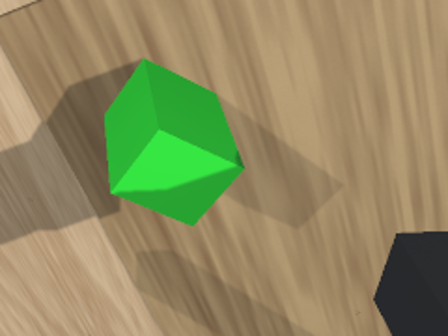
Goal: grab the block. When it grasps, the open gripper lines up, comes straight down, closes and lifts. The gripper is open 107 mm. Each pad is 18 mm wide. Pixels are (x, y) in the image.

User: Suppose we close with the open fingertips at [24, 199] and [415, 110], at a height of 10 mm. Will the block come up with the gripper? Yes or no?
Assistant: No
